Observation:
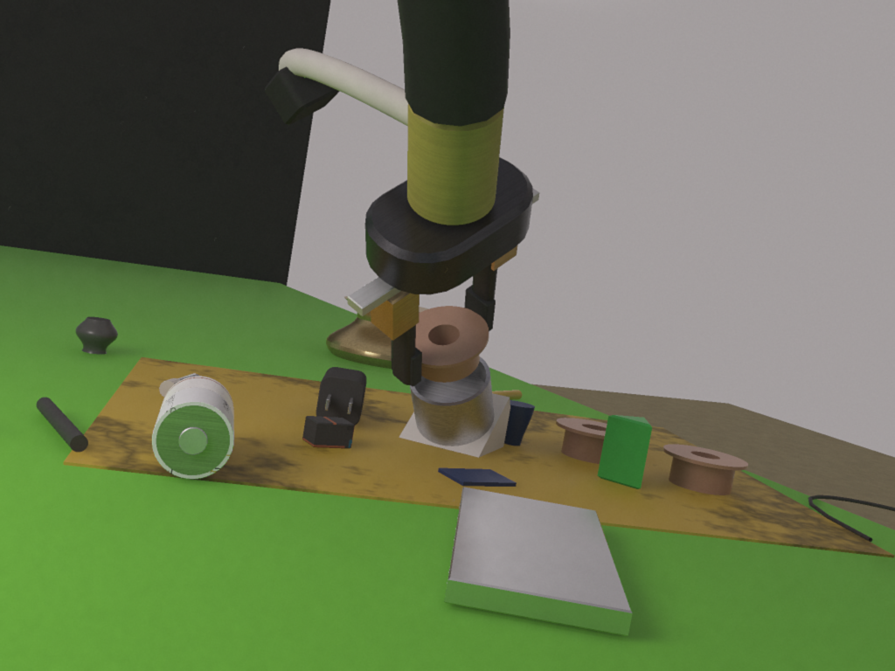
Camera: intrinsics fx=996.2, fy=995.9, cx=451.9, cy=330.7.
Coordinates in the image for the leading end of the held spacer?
(447, 359)
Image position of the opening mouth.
(449, 376)
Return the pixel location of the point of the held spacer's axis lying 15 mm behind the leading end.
(444, 339)
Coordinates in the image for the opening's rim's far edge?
(446, 352)
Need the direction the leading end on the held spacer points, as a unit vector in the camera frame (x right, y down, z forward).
[0.09, 0.75, 0.65]
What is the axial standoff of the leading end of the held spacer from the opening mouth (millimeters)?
14.7 mm
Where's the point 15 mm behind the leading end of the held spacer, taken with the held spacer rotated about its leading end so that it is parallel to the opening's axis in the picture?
(444, 339)
